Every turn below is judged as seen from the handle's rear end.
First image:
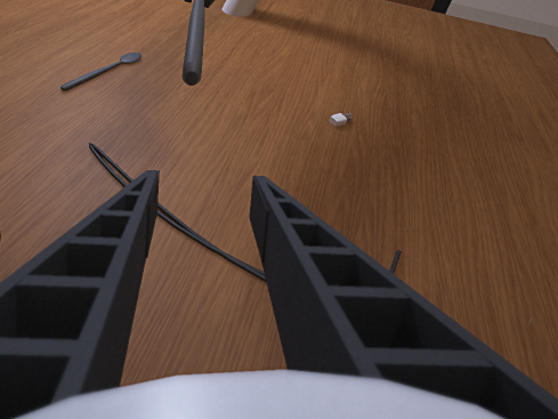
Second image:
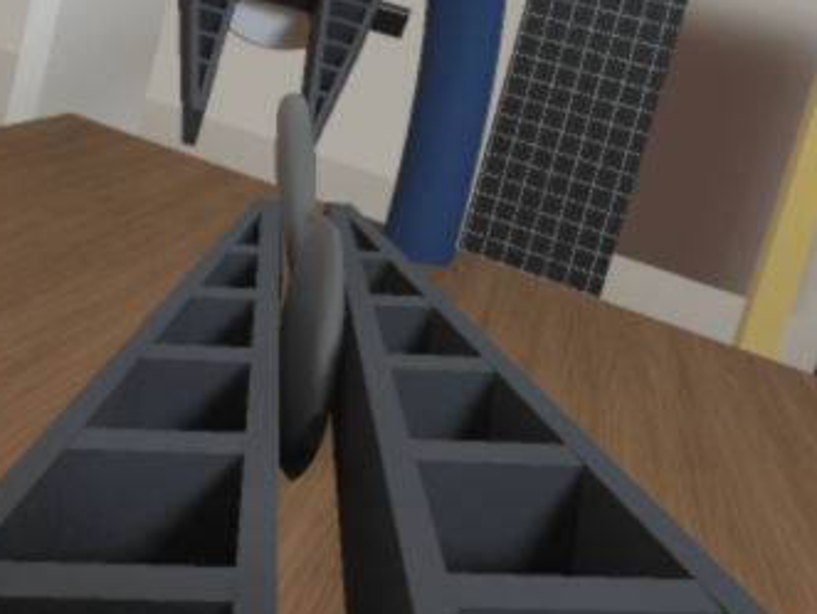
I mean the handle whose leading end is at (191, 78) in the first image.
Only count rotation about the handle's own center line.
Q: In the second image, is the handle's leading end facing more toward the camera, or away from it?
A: Away
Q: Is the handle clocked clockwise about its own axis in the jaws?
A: Yes
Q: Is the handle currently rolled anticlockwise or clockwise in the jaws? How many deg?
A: Clockwise, 10°
